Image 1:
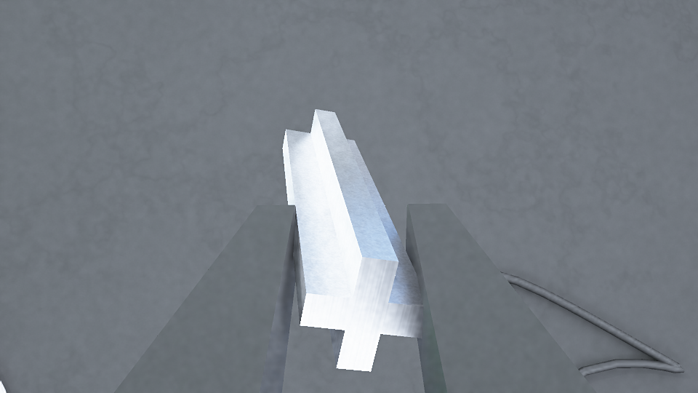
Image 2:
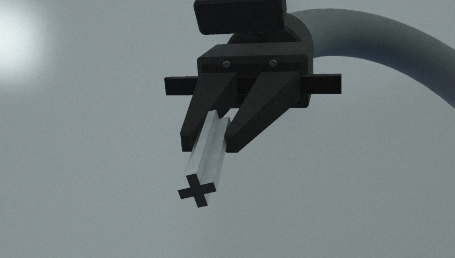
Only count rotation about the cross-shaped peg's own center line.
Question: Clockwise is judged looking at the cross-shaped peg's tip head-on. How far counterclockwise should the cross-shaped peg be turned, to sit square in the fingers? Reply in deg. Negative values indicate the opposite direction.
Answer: -12
